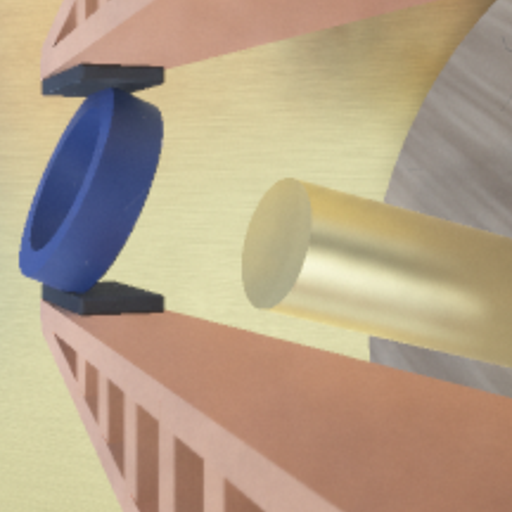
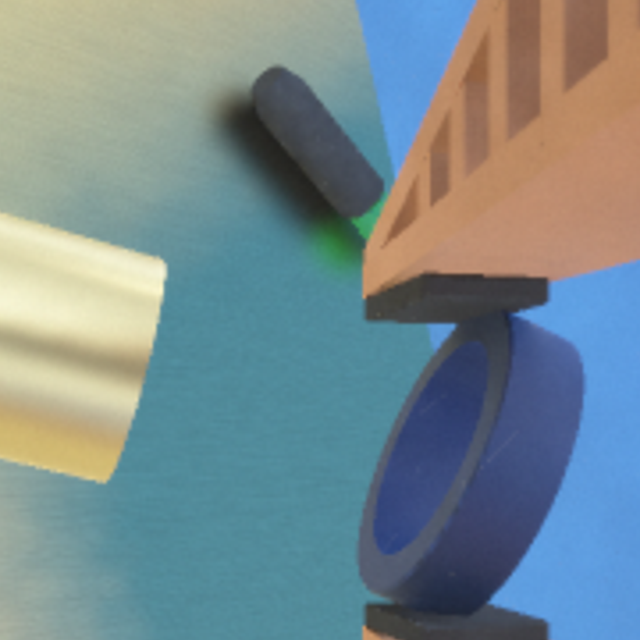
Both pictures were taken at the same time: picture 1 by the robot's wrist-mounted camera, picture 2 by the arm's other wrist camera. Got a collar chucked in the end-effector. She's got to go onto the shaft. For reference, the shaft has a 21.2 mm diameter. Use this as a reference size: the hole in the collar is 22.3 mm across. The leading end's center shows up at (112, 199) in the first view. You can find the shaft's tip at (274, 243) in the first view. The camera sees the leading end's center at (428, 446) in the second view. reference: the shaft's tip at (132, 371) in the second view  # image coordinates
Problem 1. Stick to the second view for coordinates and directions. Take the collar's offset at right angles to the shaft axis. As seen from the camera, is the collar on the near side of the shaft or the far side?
near
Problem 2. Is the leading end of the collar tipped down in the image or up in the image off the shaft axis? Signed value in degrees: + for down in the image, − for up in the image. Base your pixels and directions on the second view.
-9.0
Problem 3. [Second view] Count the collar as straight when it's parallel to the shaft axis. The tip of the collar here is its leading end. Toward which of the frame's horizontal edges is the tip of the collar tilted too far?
Toward the top edge
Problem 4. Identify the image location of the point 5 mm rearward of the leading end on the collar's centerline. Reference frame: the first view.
(81, 186)
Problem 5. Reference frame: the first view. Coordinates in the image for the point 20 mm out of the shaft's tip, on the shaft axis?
(157, 213)
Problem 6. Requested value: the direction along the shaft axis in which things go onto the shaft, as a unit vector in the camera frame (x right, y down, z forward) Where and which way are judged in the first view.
[0.94, 0.24, 0.25]
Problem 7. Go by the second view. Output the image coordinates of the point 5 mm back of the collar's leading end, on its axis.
(473, 467)
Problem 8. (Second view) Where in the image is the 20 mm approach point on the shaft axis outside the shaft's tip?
(336, 424)
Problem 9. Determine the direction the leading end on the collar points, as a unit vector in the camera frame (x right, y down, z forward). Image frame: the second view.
[-0.88, -0.39, -0.29]
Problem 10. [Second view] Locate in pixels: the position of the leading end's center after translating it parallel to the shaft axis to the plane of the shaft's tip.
(137, 369)
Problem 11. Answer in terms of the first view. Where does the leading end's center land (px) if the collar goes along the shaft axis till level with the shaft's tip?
(285, 243)
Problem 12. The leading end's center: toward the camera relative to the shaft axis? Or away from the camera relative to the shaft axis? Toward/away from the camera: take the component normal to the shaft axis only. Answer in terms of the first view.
toward
